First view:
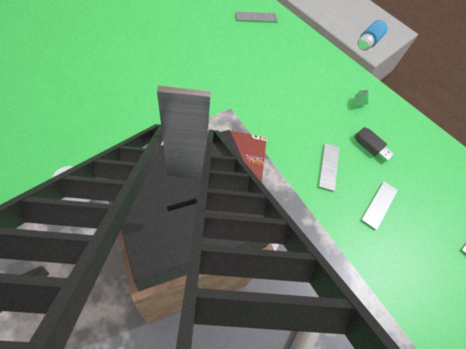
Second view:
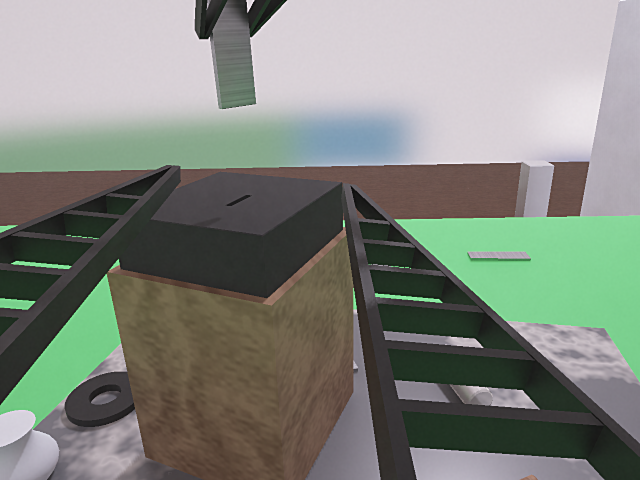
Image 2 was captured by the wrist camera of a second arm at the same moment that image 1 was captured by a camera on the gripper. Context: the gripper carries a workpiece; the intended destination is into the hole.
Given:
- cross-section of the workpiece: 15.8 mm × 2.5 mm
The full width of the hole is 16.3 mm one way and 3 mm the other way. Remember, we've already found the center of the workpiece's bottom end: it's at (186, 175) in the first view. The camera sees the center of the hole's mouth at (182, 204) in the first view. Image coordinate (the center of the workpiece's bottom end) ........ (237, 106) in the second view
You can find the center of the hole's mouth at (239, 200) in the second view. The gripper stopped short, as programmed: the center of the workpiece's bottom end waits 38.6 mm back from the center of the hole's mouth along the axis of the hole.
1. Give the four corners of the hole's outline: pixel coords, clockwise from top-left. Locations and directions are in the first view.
(166, 206), (196, 198), (197, 203), (167, 211)
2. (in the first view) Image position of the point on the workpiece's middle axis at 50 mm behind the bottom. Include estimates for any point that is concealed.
(184, 99)
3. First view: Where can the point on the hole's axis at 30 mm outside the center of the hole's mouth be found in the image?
(183, 178)
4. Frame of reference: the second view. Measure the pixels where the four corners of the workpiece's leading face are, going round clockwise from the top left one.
(218, 108), (252, 103), (256, 104), (222, 109)
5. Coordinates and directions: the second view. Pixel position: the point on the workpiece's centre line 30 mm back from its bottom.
(228, 22)
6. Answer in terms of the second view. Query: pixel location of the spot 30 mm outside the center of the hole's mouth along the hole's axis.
(232, 128)
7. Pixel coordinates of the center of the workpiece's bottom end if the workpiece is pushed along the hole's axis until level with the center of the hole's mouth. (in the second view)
(246, 200)
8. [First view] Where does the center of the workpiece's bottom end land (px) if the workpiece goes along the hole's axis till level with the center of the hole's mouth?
(184, 210)
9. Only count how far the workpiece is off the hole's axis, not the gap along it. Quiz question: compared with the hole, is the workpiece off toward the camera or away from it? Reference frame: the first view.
Toward it
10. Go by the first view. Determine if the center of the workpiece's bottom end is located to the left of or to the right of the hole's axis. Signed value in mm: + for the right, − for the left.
1
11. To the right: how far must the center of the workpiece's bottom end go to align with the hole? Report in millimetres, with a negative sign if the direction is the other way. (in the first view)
-1
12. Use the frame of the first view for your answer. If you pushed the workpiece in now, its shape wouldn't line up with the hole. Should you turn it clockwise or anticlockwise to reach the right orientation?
Turn it anticlockwise.
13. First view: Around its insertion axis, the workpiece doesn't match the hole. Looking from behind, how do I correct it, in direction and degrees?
Counter-clockwise by 24.0°
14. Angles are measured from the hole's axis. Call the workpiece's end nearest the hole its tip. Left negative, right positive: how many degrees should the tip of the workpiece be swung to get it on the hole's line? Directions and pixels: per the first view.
-2.1°
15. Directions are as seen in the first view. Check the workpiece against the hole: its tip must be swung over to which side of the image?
Left
